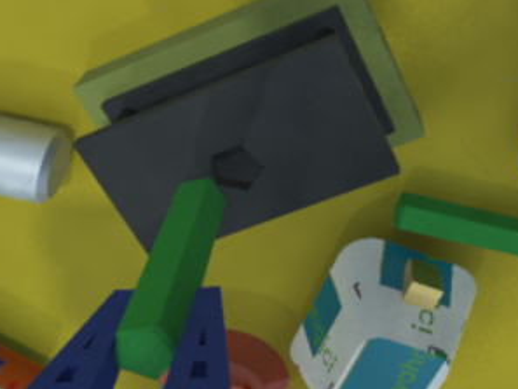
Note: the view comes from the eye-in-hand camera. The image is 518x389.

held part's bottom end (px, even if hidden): (201, 196)
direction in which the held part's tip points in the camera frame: [-0.01, -0.30, 0.95]
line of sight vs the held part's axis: 32.2°
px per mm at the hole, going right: 4.3
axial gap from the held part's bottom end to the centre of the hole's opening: 5.9 mm
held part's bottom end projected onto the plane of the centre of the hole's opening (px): (206, 181)

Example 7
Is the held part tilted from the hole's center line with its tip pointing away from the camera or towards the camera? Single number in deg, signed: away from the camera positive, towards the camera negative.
5.5

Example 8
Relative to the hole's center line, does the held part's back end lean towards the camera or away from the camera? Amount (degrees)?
towards, 5.5°

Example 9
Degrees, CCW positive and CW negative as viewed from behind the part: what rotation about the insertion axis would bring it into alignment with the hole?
11.3°

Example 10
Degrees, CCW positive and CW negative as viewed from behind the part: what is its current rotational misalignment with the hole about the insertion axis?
-11.3°

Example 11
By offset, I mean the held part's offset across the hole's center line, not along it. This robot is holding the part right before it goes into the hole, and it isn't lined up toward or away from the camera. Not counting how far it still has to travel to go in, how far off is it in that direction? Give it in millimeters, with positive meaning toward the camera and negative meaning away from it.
-5.6 mm

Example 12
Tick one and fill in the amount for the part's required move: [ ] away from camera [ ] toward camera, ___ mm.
Toward camera, 5.6 mm
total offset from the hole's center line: 8.0 mm
